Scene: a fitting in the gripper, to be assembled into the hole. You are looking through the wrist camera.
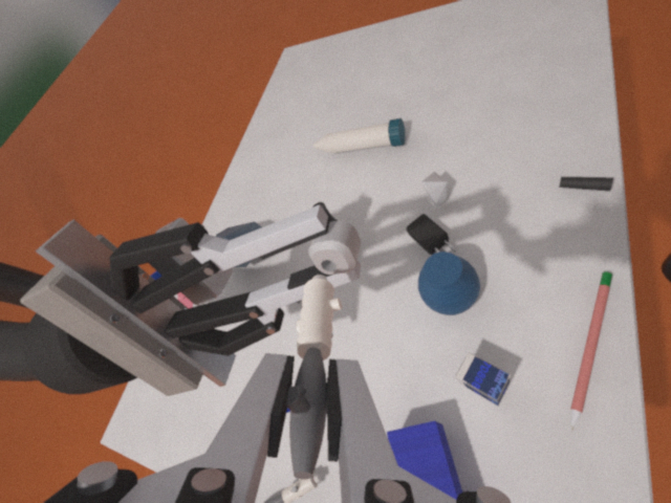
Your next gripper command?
Tilt the fitting's tail end 10° left and 10° to the far side, pivoting on its tip. Shift the fitting 1 mm right and 1 mm to the far side. Then slide it straight in.
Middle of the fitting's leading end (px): (319, 280)
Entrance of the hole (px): (328, 265)
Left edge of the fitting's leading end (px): (312, 278)
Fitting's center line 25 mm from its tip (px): (315, 327)
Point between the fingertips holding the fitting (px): (310, 372)
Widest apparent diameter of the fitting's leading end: 16 px
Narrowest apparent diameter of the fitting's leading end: 12 px
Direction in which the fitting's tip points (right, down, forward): [0.02, -0.60, 0.80]
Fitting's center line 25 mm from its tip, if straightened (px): (301, 331)
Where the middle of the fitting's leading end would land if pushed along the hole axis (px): (326, 263)
